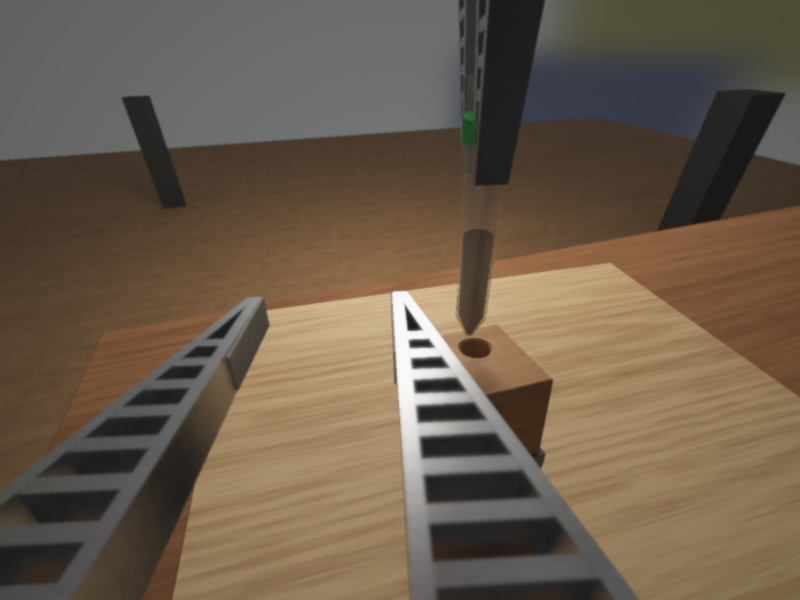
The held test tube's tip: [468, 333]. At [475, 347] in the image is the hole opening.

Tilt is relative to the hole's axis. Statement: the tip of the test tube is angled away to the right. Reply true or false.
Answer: false
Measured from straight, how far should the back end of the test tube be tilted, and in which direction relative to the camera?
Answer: 12°, away from the camera
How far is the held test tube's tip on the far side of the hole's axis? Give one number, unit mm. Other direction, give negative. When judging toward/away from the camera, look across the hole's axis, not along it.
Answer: -1.3
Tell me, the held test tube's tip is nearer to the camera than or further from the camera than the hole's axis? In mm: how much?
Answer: Nearer, 1.3 mm
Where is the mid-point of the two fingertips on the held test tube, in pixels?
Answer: [482, 177]
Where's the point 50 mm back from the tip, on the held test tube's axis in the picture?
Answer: [476, 256]
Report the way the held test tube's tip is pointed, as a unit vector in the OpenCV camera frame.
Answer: [0.05, 0.76, 0.65]
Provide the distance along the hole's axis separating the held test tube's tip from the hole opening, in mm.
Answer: 9.5 mm
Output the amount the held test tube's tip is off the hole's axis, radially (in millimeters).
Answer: 4.1 mm
